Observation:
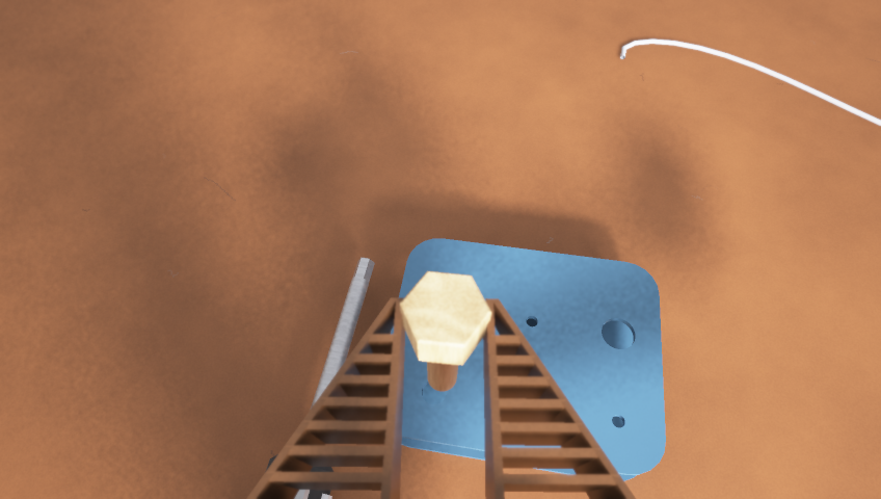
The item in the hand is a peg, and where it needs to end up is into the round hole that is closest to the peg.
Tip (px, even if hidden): (442, 377)
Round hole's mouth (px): (434, 391)
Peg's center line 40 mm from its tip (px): (444, 320)
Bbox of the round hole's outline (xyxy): [421, 379, 446, 404]
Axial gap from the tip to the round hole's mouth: 39.4 mm
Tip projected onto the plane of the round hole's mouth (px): (445, 410)
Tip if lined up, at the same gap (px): (428, 356)
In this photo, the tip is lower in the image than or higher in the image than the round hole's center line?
Lower
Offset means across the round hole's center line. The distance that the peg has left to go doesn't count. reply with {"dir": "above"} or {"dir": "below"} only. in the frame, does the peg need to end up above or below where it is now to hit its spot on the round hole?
{"dir": "above"}
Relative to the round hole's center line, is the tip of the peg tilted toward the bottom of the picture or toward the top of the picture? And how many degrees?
Down, 2 deg
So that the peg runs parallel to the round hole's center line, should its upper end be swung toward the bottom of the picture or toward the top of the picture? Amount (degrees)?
Down, 2 deg
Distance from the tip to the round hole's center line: 7.6 mm
